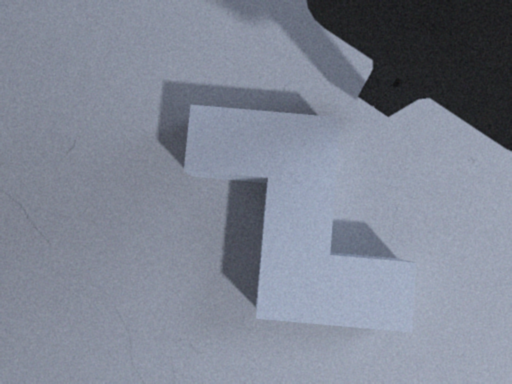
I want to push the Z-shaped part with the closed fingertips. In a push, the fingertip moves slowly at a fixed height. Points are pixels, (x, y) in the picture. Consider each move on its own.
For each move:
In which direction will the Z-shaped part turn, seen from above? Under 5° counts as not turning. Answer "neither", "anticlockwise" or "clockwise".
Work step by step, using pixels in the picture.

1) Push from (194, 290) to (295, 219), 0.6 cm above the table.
Center of mass: (296, 216)
Looking along the push, its line passes 0.1 cm right of the center of mass.
The fingertip meets that side 40° from head-on, so it slides along it, and the force ends up right of the center of mass.
That turns it counterclockwise.
Answer: anticlockwise

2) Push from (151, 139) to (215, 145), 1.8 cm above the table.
Center of mass: (296, 216)
Looking along the push, its line passes 2.8 cm left of the center of mass.
Pushing on the left turns it clockwise.
Answer: clockwise

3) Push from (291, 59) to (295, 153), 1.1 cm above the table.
Center of mass: (296, 216)
Looking along the push, its line passes 0.1 cm left of the center of mass.
That leaves almost no lever to turn it.
Answer: neither

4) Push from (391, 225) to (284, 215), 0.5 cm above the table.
Center of mass: (296, 216)
The line of the push goes through the center of mass.
That leaves almost no lever to turn it.
Answer: neither

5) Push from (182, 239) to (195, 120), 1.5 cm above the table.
Center of mass: (296, 216)
Looking along the push, its line passes 4.9 cm left of the center of mass.
Pushing on the left turns it clockwise.
Answer: clockwise

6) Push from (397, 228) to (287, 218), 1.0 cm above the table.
Center of mass: (296, 216)
Looking along the push, its line passes 0.1 cm left of the center of mass.
That leaves almost no lever to turn it.
Answer: neither
